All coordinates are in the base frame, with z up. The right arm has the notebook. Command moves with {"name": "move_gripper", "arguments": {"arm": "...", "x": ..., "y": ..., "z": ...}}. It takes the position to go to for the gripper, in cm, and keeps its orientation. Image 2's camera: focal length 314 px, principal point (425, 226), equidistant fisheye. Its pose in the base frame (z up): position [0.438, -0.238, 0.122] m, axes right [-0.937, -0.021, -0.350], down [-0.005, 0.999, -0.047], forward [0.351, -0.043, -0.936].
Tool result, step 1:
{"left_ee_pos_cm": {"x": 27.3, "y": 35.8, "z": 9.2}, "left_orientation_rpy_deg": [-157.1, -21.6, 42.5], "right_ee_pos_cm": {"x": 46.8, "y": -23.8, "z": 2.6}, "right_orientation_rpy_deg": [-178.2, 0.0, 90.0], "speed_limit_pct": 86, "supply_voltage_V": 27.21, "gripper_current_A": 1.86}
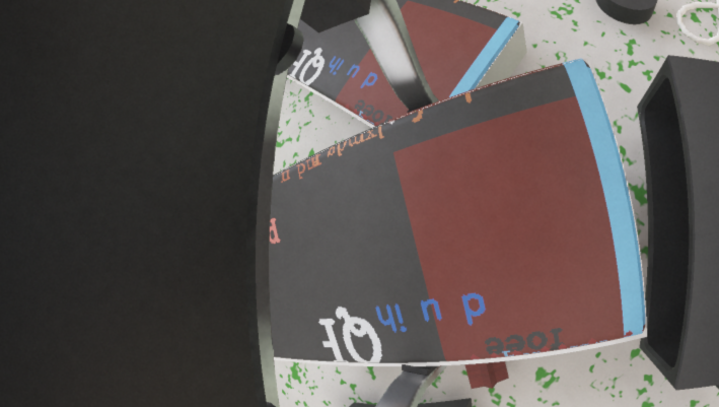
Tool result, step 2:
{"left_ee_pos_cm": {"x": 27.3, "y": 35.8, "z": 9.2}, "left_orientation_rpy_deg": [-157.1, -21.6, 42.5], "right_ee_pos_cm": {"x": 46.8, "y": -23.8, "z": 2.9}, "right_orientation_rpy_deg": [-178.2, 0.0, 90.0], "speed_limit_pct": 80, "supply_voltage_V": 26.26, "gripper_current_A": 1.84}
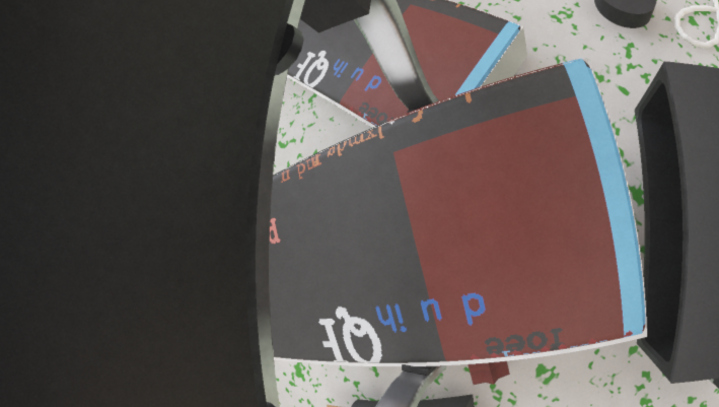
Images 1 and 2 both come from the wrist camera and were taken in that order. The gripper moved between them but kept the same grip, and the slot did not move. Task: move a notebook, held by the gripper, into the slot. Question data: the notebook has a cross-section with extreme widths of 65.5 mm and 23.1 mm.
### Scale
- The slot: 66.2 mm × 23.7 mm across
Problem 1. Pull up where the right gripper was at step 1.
{"x": 46.8, "y": -23.8, "z": 2.6}
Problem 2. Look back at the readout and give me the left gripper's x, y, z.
{"x": 27.3, "y": 35.8, "z": 9.2}
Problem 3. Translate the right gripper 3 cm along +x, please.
{"name": "move_gripper", "arguments": {"arm": "right", "x": 49.8, "y": -23.8, "z": 2.9}}
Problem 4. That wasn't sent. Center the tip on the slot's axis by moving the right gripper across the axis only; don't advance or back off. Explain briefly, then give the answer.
Now at {"x": 46.8, "y": -23.8, "z": 2.9}
Move by {"x": 0.0, "y": 0.6, "z": -0.1}
x: 46.8 + 0.0 = 46.8
y: -23.8 + 0.6 = -23.2
z: 2.9 - 0.1 = 2.8
Answer: {"name": "move_gripper", "arguments": {"arm": "right", "x": 46.8, "y": -23.2, "z": 2.8}}
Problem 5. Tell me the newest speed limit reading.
80%
